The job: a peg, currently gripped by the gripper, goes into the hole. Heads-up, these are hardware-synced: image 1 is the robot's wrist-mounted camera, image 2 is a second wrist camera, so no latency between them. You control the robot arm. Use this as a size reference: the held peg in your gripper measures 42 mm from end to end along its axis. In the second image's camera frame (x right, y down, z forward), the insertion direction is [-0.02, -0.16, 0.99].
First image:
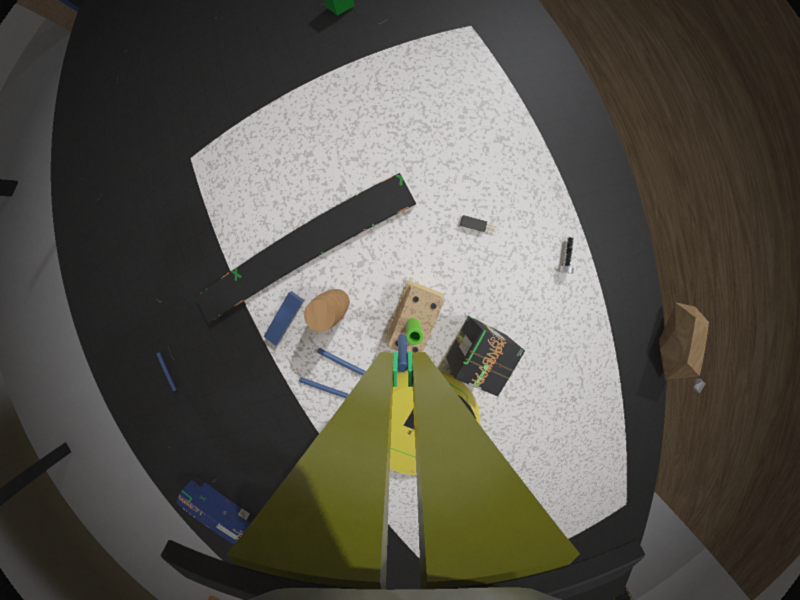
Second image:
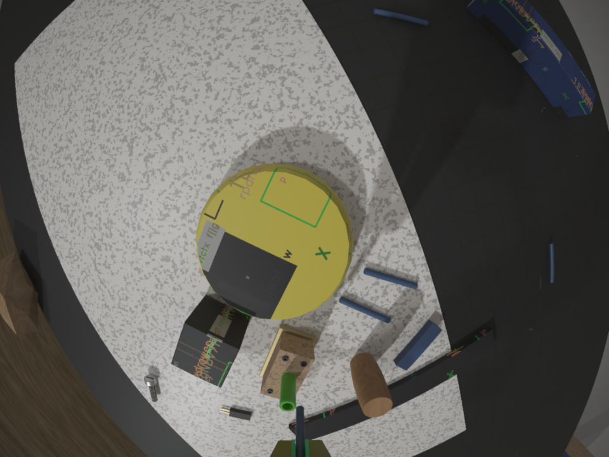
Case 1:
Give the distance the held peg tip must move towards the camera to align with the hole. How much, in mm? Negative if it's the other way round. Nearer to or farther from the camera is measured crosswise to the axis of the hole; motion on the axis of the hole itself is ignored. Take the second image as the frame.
0

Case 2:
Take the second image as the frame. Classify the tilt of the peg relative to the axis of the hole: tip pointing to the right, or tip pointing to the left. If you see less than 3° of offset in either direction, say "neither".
neither

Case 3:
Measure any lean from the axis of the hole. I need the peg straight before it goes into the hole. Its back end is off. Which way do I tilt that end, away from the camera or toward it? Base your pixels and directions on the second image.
Away from the camera.
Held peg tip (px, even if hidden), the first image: (402, 337)
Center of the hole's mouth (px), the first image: (414, 336)
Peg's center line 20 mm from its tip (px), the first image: (402, 349)
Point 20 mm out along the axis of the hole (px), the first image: (416, 347)
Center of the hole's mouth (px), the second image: (287, 406)
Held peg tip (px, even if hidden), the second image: (300, 407)
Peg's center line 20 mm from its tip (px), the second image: (300, 432)
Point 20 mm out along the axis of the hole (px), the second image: (286, 432)
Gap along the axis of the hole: 1 mm
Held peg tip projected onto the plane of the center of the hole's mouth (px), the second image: (300, 406)
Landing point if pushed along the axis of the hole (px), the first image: (402, 337)

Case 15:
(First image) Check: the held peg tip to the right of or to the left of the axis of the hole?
Left
